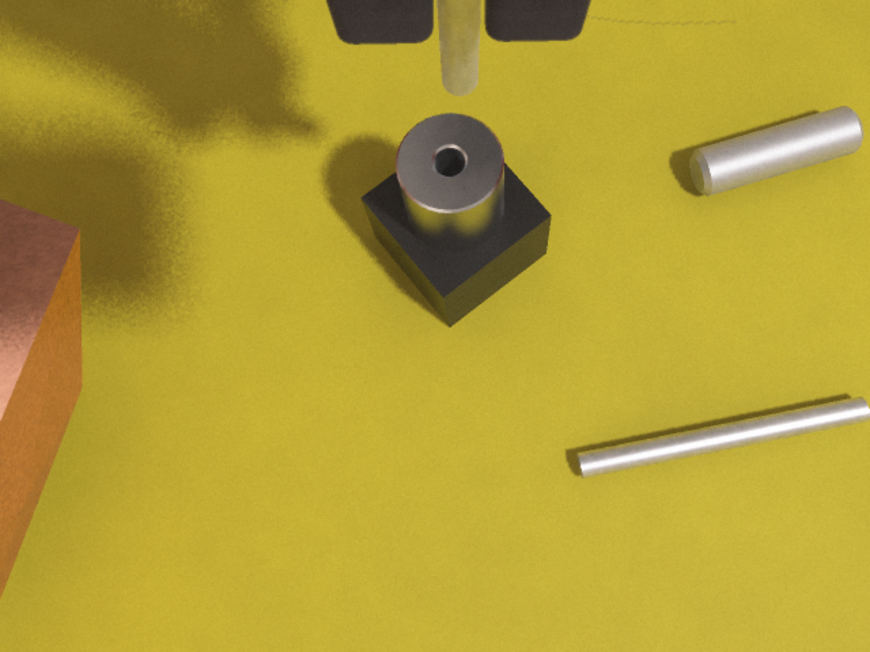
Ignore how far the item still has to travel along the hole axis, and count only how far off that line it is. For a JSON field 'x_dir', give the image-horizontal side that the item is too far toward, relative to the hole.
right

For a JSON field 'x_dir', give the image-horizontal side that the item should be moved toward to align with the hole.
left

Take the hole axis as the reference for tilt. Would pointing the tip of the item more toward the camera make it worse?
No

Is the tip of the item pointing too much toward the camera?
No

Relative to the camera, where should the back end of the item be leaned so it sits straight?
Away from the camera

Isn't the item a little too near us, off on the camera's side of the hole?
Yes
